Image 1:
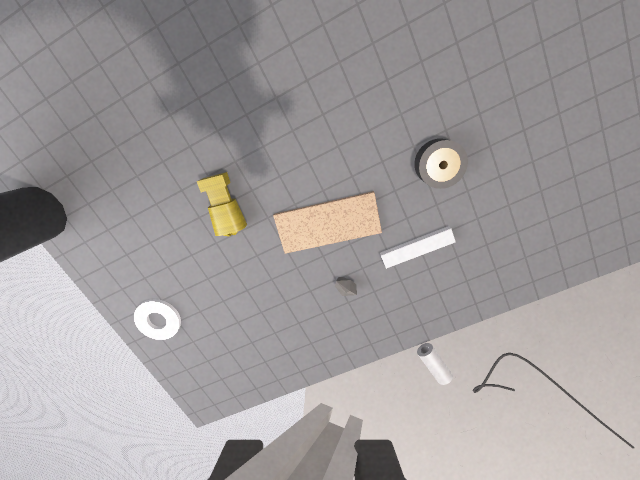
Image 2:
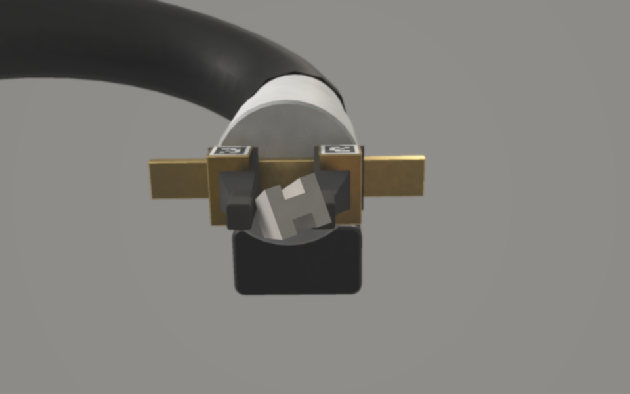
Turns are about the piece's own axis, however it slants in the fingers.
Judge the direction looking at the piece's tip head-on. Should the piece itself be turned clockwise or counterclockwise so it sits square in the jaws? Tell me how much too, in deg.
clockwise, 19.1°

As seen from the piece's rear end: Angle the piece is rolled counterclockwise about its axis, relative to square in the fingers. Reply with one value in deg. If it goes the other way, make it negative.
-19.1
